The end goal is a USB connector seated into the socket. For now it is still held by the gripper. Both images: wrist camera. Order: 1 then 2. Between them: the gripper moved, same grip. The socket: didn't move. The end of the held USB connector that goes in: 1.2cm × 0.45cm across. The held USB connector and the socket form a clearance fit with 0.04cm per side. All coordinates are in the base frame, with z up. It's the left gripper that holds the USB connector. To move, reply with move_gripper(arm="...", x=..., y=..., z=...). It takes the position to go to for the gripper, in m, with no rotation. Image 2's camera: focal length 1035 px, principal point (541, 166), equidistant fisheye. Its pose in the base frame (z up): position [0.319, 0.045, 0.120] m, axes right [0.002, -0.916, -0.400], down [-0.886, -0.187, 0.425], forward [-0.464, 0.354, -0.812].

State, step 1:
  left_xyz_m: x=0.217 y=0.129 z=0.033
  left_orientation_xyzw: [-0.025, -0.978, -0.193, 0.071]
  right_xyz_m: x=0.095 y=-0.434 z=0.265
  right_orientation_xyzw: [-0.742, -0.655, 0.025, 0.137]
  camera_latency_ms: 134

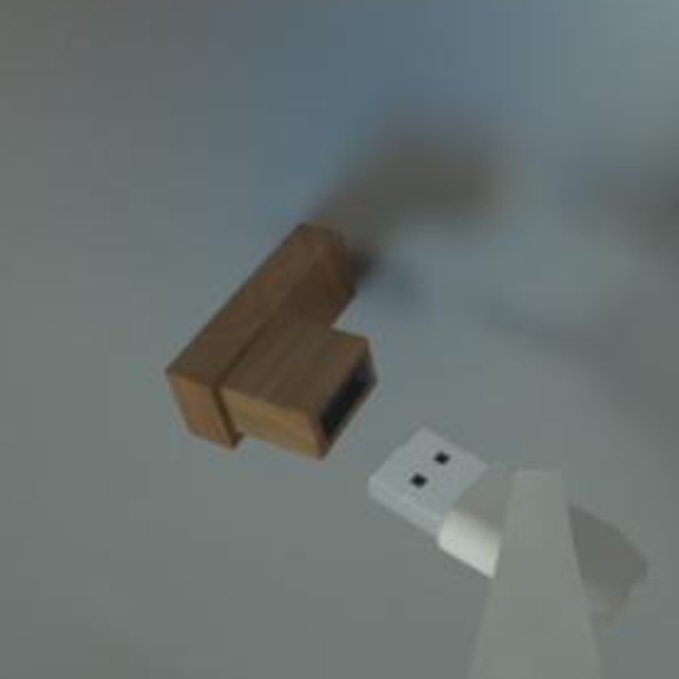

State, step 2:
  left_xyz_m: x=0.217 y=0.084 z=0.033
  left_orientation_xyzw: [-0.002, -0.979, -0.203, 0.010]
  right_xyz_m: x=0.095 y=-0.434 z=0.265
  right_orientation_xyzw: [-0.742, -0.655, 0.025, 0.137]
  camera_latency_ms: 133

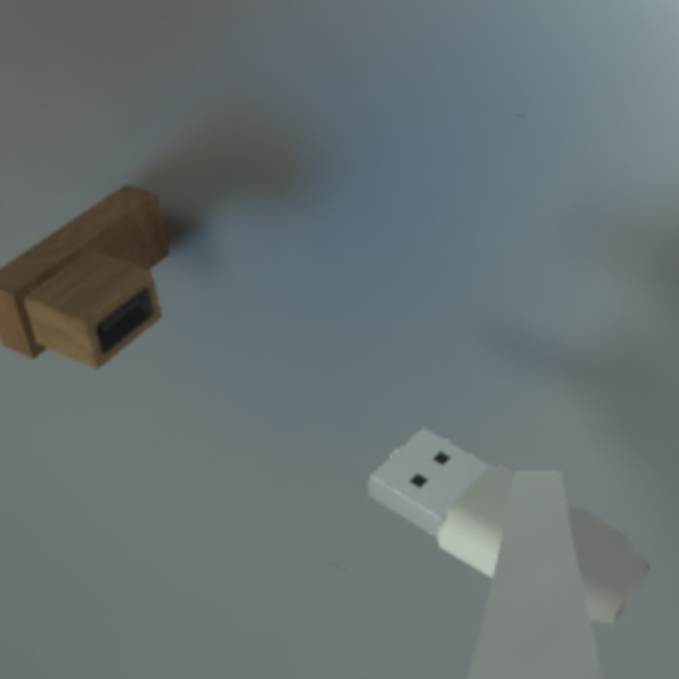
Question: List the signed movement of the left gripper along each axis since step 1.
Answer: x=0.000 y=-0.045 z=0.000
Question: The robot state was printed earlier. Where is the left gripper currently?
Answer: x=0.217 y=0.084 z=0.033
